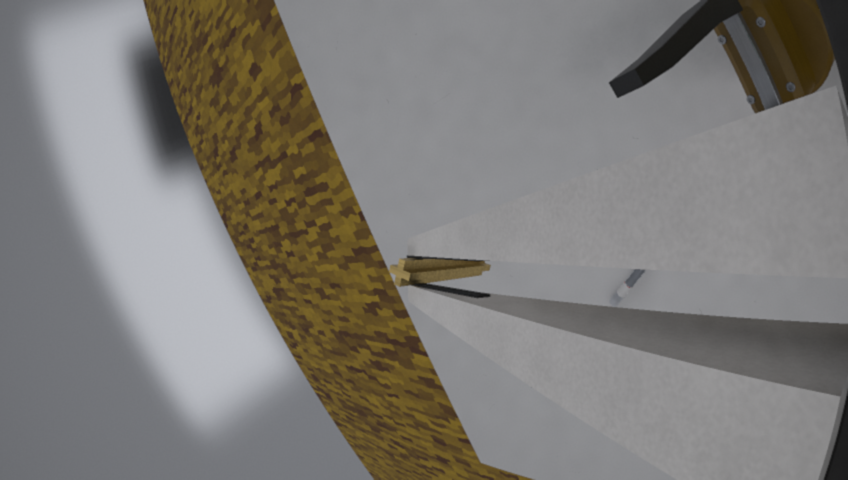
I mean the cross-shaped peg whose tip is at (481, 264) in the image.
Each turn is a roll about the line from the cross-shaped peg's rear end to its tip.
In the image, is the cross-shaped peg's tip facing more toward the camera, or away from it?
away
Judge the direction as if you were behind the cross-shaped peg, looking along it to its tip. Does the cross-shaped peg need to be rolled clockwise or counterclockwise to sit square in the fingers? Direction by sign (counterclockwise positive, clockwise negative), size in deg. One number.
17
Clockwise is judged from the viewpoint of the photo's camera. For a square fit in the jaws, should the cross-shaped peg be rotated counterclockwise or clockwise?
counterclockwise
